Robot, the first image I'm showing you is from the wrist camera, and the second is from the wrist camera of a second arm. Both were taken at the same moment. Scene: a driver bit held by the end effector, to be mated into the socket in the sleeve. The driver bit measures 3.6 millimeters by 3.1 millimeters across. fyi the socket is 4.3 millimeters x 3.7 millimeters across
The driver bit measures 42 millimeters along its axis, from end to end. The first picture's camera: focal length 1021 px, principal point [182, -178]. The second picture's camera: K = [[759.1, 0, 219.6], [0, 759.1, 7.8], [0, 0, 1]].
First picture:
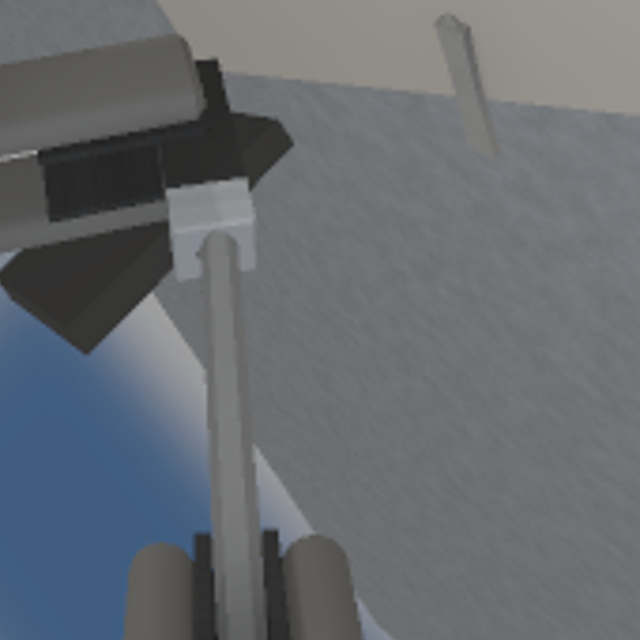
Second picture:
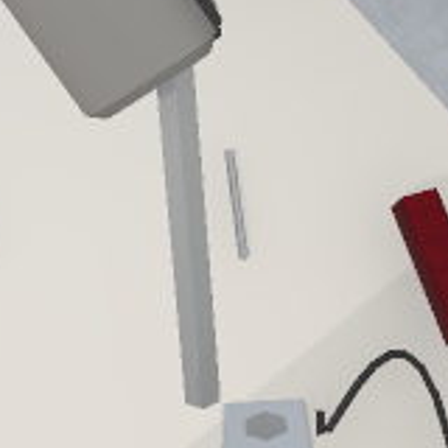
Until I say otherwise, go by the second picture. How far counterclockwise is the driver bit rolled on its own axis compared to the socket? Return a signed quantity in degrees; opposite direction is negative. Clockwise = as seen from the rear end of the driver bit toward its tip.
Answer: +3

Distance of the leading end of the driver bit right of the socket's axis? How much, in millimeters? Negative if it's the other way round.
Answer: -5.4

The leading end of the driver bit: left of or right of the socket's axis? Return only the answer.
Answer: left

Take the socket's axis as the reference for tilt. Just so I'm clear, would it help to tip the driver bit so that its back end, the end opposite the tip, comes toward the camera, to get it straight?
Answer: No

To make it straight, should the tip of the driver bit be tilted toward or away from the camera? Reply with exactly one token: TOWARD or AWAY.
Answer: TOWARD
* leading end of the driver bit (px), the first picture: [219, 241]
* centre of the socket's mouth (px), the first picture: [215, 252]
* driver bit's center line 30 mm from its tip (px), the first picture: [240, 607]
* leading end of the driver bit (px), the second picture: [202, 397]
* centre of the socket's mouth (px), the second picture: [265, 425]
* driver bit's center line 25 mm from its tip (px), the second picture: [179, 130]
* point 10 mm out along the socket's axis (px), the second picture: [258, 317]
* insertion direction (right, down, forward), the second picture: [0.07, 0.99, 0.07]
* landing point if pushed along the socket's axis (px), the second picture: [205, 428]
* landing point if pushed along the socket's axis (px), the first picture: [214, 215]

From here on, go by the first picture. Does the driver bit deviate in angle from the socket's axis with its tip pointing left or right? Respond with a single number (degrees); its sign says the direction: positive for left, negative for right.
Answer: -6
